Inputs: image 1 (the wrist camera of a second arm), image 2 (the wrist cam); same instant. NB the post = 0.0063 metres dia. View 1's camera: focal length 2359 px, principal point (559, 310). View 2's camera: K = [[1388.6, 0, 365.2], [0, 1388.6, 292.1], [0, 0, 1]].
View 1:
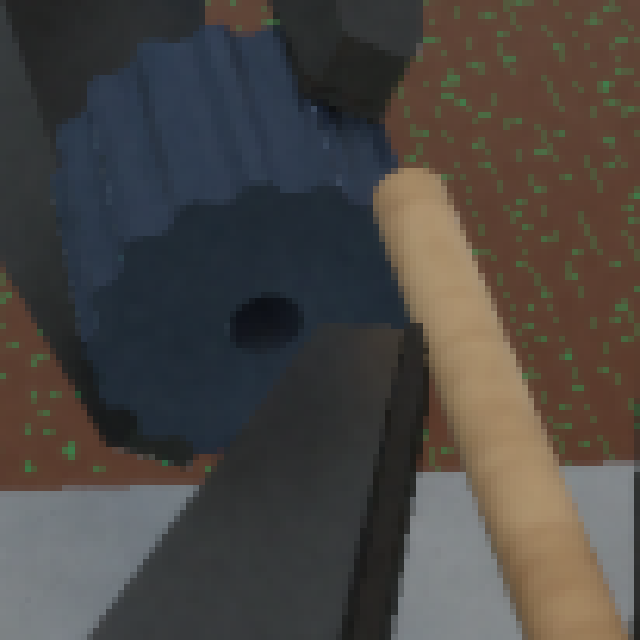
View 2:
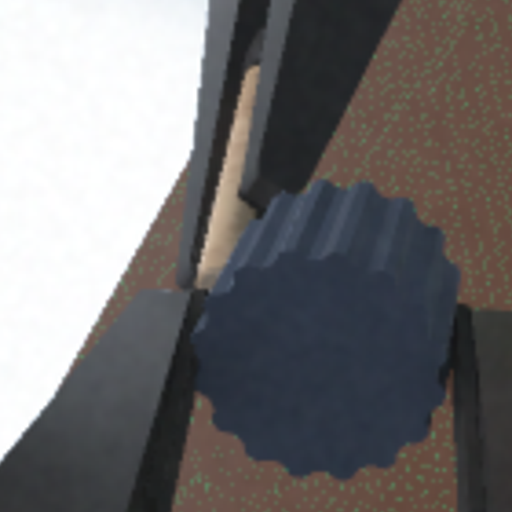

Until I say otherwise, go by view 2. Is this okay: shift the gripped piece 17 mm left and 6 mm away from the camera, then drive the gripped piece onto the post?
No. Swing the gripped piece's back end 7° right and 6° away from the camera, pivoting on its leading end. Then make that move, and slide it straight on.
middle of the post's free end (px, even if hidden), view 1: (408, 197)
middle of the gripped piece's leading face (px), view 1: (265, 324)
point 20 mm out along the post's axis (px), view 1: (367, 89)
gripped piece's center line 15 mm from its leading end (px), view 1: (235, 217)
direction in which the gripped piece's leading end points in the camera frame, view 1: [0.27, 0.65, -0.71]
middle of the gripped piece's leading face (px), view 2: (345, 287)
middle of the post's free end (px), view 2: (217, 288)
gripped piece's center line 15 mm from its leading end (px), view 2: (328, 338)
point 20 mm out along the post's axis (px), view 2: (200, 372)
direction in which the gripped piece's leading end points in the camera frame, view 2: [0.13, -0.42, 0.90]
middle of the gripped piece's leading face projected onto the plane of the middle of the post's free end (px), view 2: (346, 271)
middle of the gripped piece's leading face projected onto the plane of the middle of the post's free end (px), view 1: (272, 351)

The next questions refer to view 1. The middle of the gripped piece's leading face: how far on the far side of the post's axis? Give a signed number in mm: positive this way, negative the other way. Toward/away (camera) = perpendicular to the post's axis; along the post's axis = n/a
+11

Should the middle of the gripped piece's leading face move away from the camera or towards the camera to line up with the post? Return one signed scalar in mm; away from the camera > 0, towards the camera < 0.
-11
